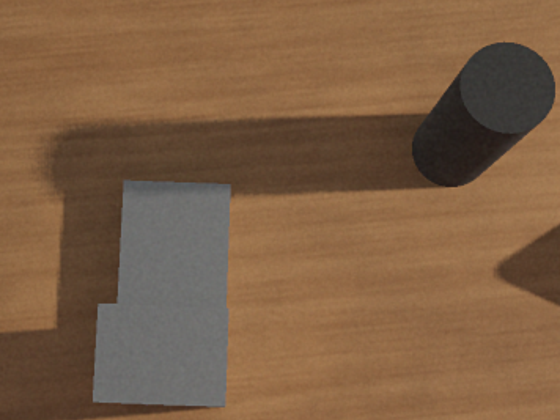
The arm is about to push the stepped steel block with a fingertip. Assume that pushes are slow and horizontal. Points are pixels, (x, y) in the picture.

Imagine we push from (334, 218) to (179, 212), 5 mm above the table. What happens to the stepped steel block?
It slides, and turns counterclockwise by about 20° (seen from above).
